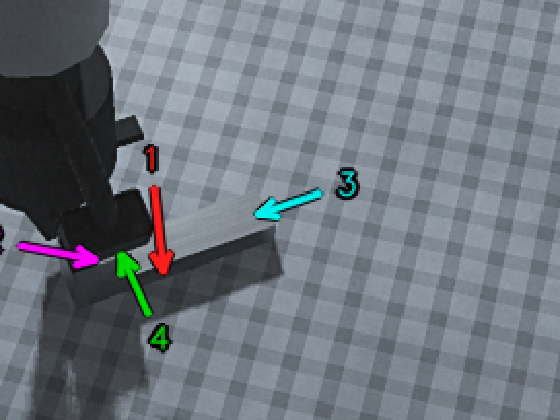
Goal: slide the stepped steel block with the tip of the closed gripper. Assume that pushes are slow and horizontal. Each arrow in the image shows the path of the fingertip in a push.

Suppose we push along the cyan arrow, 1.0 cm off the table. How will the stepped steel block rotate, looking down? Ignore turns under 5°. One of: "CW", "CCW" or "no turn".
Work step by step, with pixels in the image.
The push goes from (319, 193) to (259, 214).
In the image, it goes mostly left.
The center of mass is at (146, 250).
The push's line passes through the center of mass.
Pushing left, through the center of mass, slides it with almost no turn.
Answer: no turn
